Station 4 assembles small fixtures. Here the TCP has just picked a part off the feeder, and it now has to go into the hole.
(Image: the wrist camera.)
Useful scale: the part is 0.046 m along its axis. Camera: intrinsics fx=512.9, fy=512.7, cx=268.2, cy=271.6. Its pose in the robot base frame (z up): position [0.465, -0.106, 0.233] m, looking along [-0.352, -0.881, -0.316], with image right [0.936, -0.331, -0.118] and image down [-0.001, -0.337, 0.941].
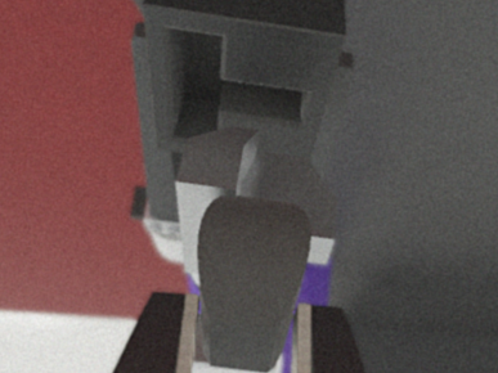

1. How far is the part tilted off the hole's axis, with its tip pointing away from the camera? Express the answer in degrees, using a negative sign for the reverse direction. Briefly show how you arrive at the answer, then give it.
If it were straight, the part would be seen about 48° from end-on
It's seen about 46° from end-on
Its tail end leans 48 - 46 = 2° toward the camera, so its tip points away from the camera
Answer: 2

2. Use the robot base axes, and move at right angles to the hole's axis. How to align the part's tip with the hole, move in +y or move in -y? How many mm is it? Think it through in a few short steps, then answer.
Move right ≈ -8.1 mm, along [0.91, -0.42, -0.03]
Move away from the camera ≈ -4.7 mm, along [-0.41, -0.89, 0.21]
y: -8.1 × -0.42 + -4.7 × -0.89 = 7.6 mm
Answer: +y, 7.6 mm

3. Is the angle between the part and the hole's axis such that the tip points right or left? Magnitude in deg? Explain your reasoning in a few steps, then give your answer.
Tip at [267, 160]
30 mm back along its center line: [251, 272]
If it were straight, that would be at [257, 275]
The difference has a component of 6.1 px left
At about 5.12 px/mm, that's 6.1 / 5.12 = 1.2 mm
Its tail end leans asin(1.2 / 30) = 2° that way, so its tip points right
Answer: Right, 2 degrees

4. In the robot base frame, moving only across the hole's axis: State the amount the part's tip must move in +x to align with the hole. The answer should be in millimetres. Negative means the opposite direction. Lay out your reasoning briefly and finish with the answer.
Move right ≈ -8.1 mm, along [0.91, -0.42, -0.03]
Move away from the camera ≈ -4.7 mm, along [-0.41, -0.89, 0.21]
x: -8.1 × 0.91 + -4.7 × -0.41 = -5.4 mm
Answer: -5.4

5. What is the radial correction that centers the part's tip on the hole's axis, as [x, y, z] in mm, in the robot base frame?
[-5.4, 7.6, -0.7]

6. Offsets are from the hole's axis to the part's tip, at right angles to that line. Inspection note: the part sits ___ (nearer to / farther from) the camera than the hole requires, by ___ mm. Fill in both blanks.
Farther from, 4.7 mm

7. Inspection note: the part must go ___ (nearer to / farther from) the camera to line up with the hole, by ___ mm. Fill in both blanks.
Nearer to, 4.7 mm

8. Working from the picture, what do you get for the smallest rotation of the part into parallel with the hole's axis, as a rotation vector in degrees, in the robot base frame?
[3, 1, -1]

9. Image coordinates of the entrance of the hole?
[238, 101]

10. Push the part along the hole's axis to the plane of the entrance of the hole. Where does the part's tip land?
[270, 120]

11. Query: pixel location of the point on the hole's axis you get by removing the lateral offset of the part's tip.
[232, 141]
